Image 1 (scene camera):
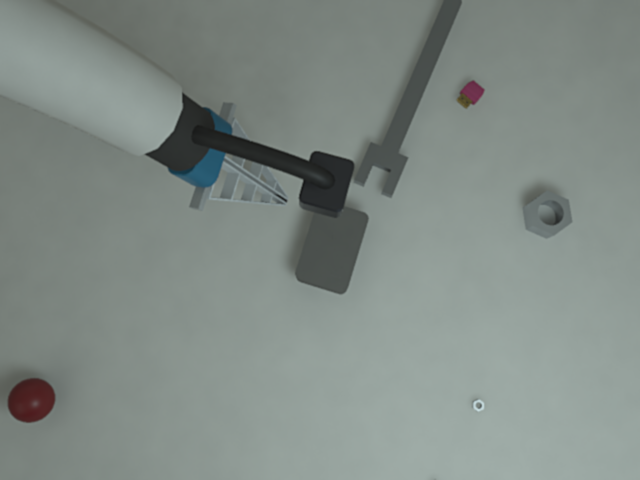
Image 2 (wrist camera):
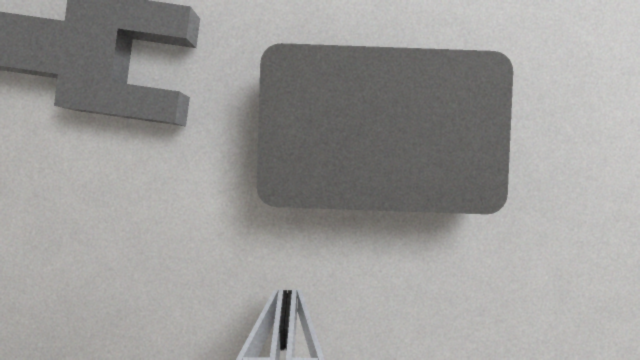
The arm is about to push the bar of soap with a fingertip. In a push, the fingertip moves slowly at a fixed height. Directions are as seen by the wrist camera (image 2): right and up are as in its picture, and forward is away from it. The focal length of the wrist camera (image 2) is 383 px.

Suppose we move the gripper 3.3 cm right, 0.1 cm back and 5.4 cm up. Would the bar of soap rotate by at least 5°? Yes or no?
No

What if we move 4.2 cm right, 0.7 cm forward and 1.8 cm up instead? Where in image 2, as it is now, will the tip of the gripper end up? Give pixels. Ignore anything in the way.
(404, 245)

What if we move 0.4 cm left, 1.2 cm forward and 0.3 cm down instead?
(279, 299)

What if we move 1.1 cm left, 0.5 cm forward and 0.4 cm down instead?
(259, 306)
